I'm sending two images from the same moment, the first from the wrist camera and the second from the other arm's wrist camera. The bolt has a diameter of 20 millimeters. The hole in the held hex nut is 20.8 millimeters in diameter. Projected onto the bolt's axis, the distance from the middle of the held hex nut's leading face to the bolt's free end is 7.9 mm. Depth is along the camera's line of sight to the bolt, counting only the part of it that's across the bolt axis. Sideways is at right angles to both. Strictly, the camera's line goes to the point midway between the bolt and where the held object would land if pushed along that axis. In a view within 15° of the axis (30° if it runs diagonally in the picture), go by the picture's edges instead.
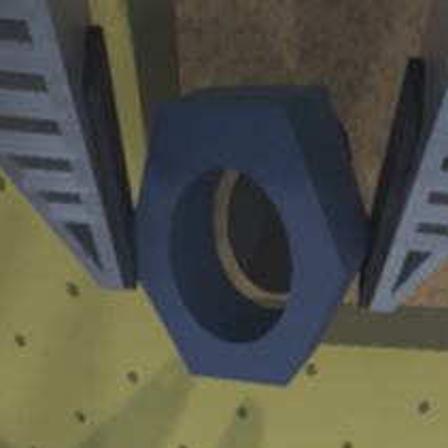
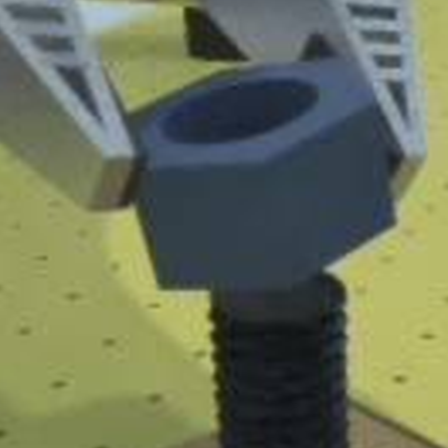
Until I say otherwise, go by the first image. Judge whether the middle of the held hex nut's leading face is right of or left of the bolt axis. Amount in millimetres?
Left, 1.0 mm
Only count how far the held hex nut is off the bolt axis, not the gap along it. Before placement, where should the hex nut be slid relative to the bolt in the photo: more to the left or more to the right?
It should be slid more to the right.
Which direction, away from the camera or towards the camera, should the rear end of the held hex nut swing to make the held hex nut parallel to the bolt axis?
Towards
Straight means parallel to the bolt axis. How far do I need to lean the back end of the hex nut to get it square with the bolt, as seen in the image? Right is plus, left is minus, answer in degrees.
10°
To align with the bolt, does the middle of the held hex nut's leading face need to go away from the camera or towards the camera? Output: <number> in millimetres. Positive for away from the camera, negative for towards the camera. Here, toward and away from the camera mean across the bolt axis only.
1.0
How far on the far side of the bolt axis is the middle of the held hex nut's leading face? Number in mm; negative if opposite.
-1.0
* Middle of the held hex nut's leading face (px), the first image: (269, 232)
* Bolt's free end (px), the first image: (278, 229)
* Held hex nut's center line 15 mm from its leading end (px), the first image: (234, 260)
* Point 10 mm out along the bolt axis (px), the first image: (269, 247)
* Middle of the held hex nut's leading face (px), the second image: (266, 229)
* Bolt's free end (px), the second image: (276, 287)
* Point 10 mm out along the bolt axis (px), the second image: (274, 217)
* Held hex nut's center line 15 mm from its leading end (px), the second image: (242, 125)
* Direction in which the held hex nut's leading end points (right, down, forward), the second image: [0.21, 0.80, 0.56]
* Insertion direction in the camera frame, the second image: [0.04, 0.89, 0.46]
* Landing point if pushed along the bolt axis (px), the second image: (269, 285)
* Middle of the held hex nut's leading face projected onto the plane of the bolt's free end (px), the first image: (277, 218)
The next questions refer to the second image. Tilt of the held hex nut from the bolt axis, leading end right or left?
Right
